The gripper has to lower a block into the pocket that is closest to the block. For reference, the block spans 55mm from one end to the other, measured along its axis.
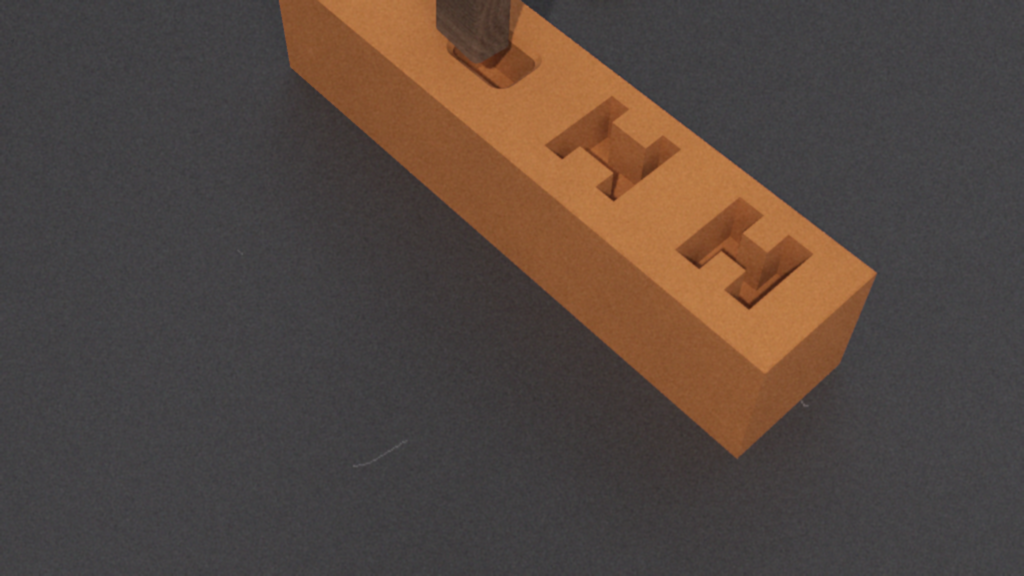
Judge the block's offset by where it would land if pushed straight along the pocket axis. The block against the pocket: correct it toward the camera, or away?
toward the camera
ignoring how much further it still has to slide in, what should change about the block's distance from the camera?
make it closer
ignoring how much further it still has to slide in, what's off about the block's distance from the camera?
it's too far
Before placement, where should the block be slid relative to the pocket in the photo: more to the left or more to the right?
It should be slid more to the right.
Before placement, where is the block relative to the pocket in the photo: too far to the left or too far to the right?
It's too far to the left.
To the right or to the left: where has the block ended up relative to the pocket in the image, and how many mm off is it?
To the left, 4.8 mm
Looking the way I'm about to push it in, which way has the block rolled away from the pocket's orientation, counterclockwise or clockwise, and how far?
Clockwise, 3°.
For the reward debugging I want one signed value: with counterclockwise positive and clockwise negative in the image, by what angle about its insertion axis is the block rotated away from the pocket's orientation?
-3°
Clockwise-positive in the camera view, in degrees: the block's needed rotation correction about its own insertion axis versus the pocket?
-3°
